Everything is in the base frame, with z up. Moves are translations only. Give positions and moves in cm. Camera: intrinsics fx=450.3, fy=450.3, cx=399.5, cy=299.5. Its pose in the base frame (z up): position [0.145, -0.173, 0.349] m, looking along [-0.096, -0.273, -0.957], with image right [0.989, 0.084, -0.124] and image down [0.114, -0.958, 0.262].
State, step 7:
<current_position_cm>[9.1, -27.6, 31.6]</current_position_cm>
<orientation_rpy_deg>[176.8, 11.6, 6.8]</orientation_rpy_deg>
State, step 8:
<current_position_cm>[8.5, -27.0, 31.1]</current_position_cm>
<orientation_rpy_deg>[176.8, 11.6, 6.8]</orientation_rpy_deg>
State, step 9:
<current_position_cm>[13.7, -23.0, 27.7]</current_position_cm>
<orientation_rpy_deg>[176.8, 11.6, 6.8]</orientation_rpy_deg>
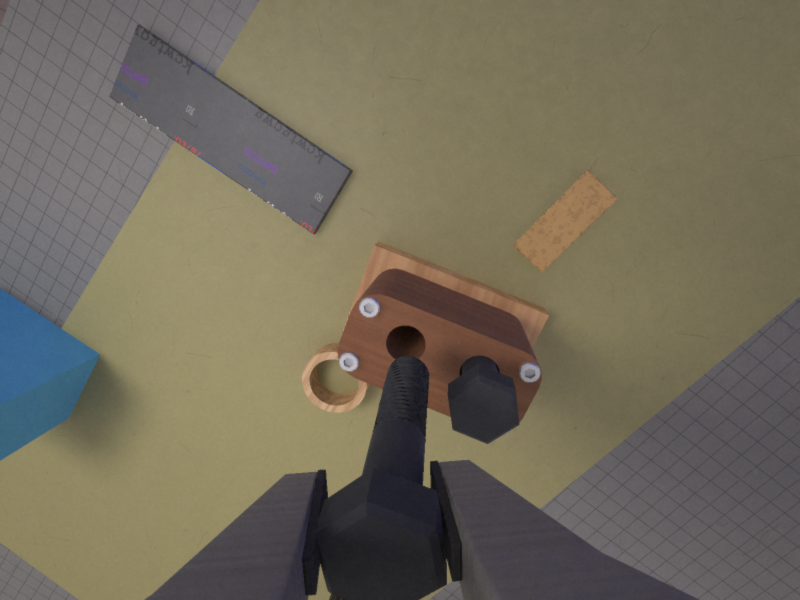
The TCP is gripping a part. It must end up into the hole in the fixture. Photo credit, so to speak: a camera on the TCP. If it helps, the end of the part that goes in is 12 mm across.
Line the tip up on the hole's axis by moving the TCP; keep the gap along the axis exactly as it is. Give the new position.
[13.4, -23.0, 27.7]
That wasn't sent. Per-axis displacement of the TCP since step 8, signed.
[5.2, 4.0, -3.4]
